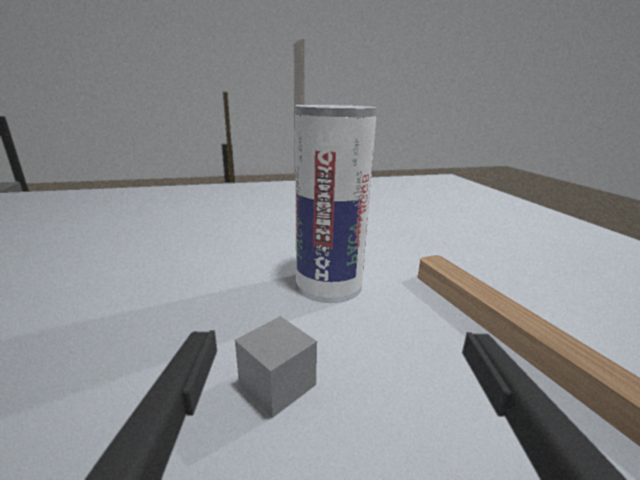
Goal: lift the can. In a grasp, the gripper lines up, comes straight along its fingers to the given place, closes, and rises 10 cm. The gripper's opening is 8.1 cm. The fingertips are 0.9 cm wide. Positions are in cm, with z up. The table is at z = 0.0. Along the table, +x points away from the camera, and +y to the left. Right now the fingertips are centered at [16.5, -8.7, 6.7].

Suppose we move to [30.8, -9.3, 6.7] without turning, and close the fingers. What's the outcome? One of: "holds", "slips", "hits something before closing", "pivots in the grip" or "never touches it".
holds

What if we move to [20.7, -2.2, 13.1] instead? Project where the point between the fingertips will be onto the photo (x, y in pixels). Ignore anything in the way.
[166, 121]
